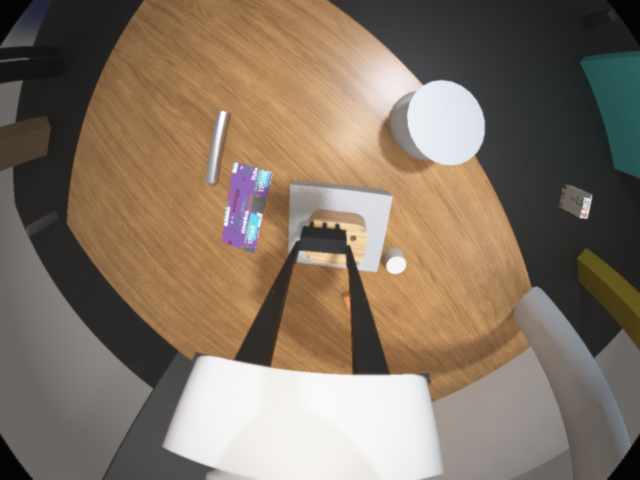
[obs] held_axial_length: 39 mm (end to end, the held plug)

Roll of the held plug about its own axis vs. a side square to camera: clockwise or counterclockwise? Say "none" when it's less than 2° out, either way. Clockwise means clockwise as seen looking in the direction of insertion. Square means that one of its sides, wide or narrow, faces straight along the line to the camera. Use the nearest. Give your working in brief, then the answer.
Across its leading end, its midline runs from (309, 223) to (339, 225)
Square to the camera, that would run from (309, 223) to (339, 225)
So it's rolled about 0°
Final answer: none
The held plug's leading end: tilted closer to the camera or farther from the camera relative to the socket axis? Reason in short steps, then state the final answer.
Leading end at (324, 224)
30 mm back along its center line: (323, 240)
If it were straight, that would be at (321, 237)
The difference has a component of 2.3 px farther from the camera
At about 1.1 px/mm, that's 2.3 / 1.1 = 2.1 mm
Its tail end leans asin(2.1 / 30) = 4° that way, so its leading end points closer to the camera
Final answer: Closer
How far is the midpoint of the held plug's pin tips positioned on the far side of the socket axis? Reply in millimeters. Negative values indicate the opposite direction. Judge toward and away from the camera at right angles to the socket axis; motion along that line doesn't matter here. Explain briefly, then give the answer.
Leading end at (324, 224), socket at (340, 237)
Gap along the axis ≈ 3.6 mm
Pushed straight in, it lands at (325, 223)
Its miss has a component of 11.0 px closer to the camera
Scale that way ≈ 0.96 px/mm
Offset = 11.0 / 0.96 = 11.5 mm
Final answer: -11.5
